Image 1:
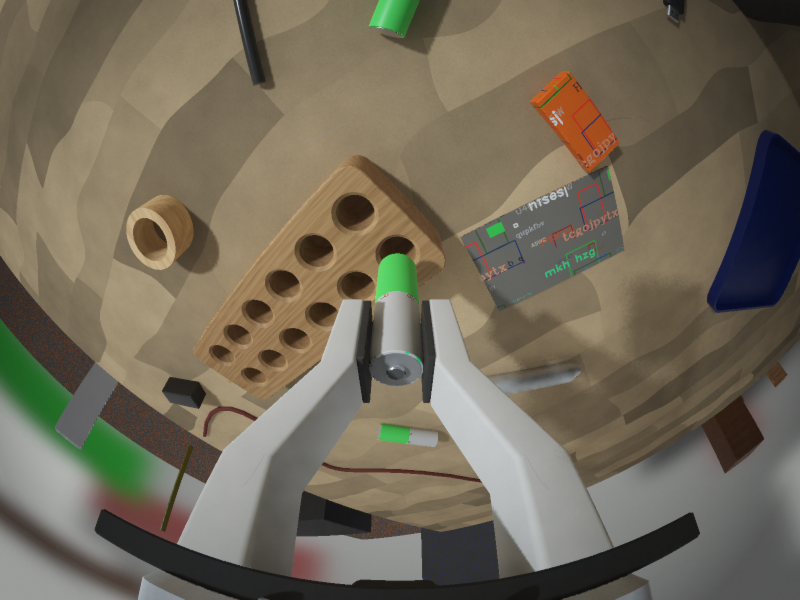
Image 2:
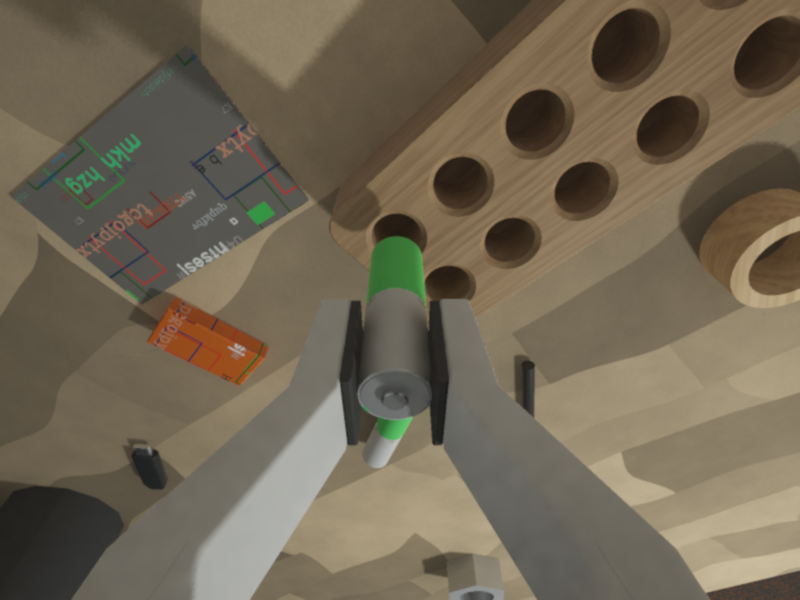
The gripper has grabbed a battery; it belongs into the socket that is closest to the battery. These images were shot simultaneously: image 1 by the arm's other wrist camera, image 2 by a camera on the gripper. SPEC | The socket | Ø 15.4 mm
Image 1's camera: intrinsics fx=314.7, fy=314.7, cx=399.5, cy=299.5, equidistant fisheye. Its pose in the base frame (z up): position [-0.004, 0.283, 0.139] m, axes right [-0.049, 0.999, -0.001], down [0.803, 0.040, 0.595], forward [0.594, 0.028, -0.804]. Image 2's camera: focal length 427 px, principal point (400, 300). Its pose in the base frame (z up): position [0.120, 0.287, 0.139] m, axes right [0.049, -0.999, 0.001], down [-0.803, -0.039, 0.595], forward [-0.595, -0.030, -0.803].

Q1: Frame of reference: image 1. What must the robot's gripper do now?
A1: It's lined up and straight, so slide it straight in.
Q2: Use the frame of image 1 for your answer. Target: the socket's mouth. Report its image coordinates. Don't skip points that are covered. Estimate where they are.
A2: (397, 255)
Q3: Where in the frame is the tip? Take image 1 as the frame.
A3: (397, 269)
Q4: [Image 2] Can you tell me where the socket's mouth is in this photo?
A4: (396, 239)
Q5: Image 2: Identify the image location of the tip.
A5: (396, 258)
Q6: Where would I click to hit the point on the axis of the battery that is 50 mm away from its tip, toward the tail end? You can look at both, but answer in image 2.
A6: (394, 397)
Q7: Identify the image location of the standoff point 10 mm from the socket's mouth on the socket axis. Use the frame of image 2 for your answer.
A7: (396, 256)
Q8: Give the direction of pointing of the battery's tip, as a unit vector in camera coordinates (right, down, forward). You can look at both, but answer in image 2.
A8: [0.00, -0.60, 0.80]
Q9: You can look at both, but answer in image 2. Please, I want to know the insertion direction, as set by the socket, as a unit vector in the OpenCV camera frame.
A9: [0.00, -0.60, 0.80]
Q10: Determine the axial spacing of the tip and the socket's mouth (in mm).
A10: 11.5 mm
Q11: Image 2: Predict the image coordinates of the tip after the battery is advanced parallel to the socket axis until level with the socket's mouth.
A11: (396, 238)
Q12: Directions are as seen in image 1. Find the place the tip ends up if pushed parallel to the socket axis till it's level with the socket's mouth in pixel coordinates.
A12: (397, 255)
